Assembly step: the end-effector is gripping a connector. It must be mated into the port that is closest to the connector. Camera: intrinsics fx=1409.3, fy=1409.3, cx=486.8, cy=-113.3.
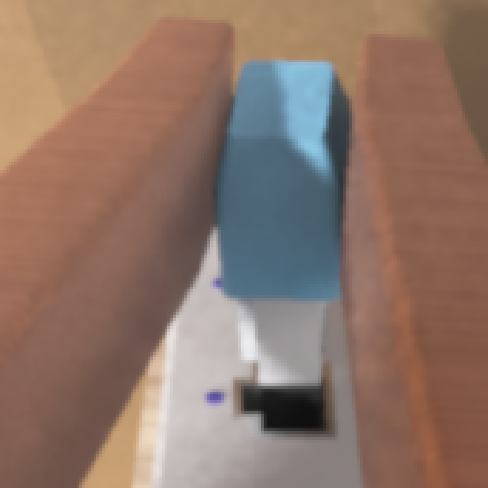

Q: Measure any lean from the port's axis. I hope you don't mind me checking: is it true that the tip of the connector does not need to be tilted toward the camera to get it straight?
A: No
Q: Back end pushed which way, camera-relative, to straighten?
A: Away from the camera.
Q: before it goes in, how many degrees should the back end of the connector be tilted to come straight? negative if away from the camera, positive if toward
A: -16°
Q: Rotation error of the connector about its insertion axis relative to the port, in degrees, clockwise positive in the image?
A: +7
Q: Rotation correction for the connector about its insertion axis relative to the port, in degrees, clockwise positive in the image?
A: -7
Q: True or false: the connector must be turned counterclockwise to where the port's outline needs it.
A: True
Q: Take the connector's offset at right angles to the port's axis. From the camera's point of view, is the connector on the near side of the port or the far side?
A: The far side.
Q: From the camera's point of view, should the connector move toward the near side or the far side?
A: Toward the near side.
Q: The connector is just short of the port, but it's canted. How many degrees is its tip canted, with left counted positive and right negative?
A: -5°
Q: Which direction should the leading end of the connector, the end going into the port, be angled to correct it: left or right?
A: left
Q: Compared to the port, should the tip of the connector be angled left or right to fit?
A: Left.
